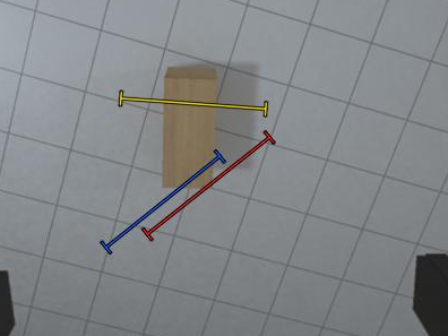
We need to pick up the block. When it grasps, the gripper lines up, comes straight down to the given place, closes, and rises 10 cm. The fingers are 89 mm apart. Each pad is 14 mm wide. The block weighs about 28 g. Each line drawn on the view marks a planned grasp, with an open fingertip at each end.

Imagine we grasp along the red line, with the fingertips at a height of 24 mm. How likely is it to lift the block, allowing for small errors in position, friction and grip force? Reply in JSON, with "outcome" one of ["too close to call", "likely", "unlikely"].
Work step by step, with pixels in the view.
Open fingertips: [147, 234] and [269, 137]
Way in: clear.
The fingers overlap it by 4 mm from their tips.
They only catch its edge, so the first finger pushes it aside.
Answer: {"outcome": "unlikely"}
